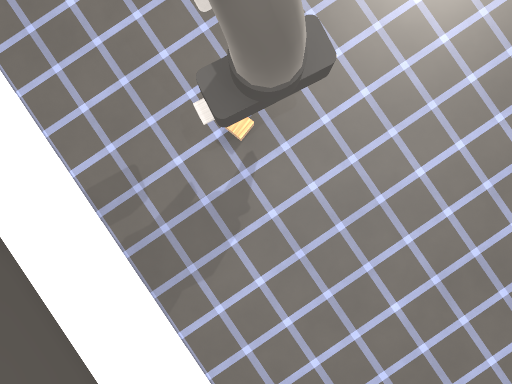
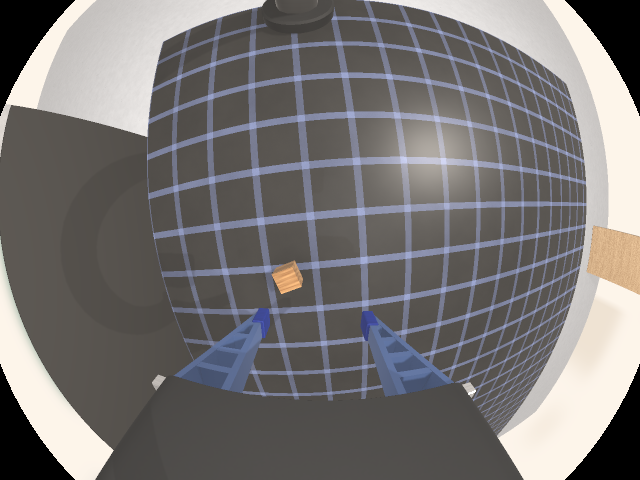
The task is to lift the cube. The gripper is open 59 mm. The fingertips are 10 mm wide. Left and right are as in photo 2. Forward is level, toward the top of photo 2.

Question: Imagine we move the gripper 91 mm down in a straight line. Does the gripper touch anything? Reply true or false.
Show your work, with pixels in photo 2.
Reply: Path of the gripper's tip: (315, 319) to (316, 272)
Height above the table: 93 mm to 2 mm
After 72 mm, a finger hits the cube at (285, 283).
Answer: true
